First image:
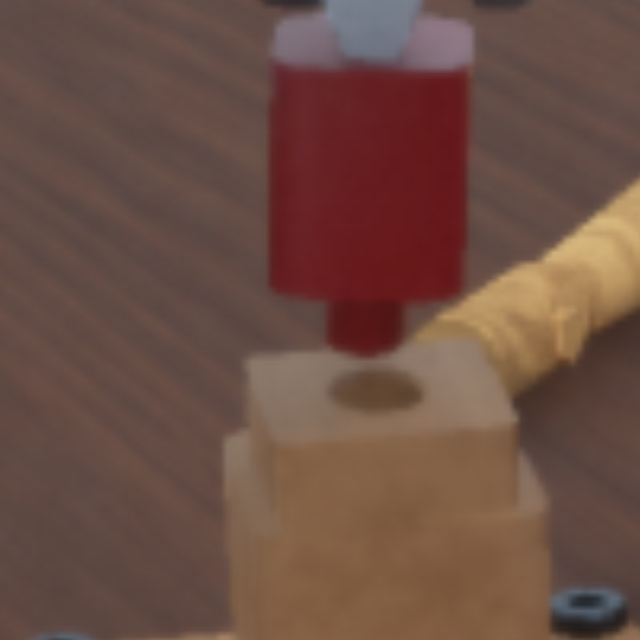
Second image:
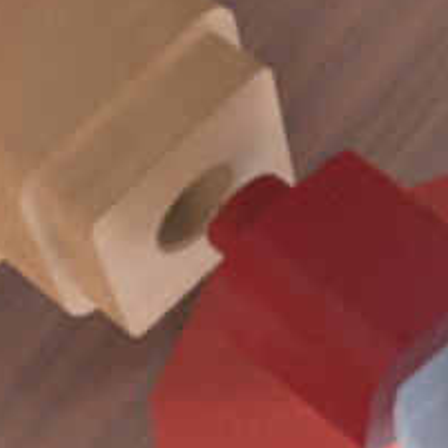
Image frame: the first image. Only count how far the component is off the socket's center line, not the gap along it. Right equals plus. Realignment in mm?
1 mm
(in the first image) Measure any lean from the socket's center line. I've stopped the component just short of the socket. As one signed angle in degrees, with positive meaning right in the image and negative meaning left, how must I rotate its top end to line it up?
-3.7°
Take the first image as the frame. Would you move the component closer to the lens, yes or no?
Yes
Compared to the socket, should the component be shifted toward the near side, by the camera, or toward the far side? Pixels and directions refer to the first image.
Toward the near side, 2 mm.
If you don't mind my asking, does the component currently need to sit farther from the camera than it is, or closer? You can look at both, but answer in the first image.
closer
